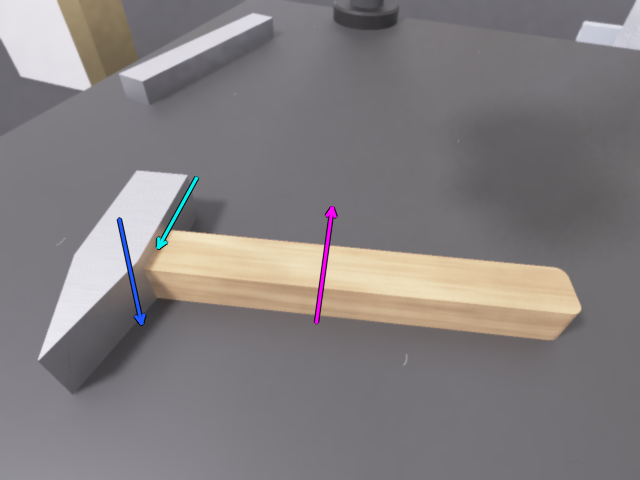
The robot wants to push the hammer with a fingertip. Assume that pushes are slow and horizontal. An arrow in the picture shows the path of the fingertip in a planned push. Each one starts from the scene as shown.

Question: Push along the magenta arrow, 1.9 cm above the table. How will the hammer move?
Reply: It slides, and turns counterclockwise by about 35° (seen from above).

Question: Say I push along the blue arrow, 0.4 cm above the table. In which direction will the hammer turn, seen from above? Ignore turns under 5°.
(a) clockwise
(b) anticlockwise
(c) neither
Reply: b
